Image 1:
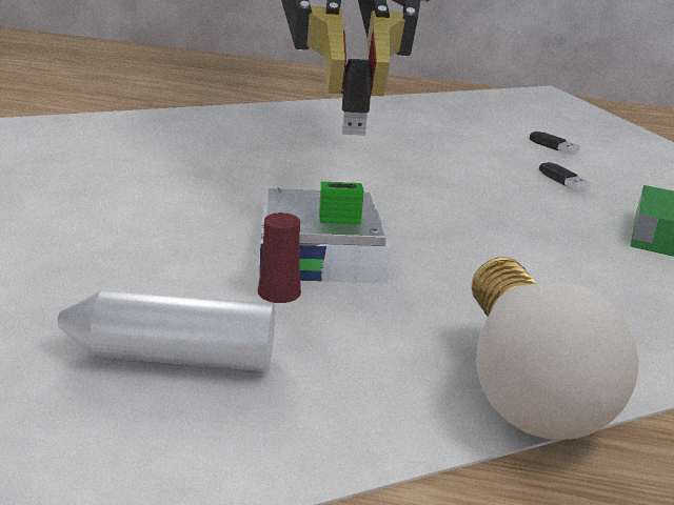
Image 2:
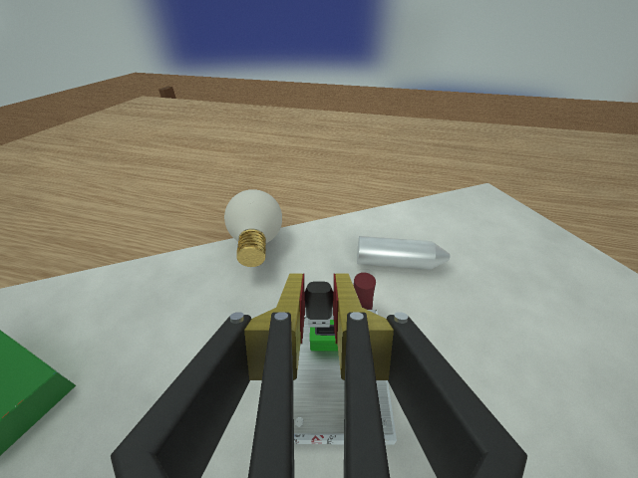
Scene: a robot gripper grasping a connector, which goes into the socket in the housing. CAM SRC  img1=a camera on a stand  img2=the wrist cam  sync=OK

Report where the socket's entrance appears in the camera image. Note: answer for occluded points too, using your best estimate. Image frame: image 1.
[342, 185]
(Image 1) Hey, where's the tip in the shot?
[353, 134]
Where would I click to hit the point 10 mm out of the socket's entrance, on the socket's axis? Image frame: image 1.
[343, 167]
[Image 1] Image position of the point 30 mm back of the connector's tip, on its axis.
[358, 75]
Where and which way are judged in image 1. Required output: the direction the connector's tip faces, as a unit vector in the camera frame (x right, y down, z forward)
[-0.07, 0.93, 0.37]
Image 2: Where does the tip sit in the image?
[319, 323]
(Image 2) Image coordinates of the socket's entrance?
[326, 329]
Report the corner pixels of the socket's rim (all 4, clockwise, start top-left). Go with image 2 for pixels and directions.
[316, 326], [335, 326], [336, 333], [316, 333]
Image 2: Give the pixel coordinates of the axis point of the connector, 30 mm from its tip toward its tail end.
[319, 295]
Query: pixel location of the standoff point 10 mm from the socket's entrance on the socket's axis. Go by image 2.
[326, 323]
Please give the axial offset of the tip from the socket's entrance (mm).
25.9 mm
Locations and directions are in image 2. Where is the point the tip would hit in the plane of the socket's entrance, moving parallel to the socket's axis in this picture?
[318, 341]
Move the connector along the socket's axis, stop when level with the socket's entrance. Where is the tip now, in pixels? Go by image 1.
[350, 182]
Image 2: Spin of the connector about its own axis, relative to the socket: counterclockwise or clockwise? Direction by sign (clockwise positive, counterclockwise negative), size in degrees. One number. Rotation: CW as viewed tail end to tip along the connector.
-0.2
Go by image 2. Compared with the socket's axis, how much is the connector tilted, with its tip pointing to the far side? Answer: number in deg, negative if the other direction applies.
-1.3
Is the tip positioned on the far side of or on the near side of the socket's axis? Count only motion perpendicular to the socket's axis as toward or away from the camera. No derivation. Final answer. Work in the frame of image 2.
Near side
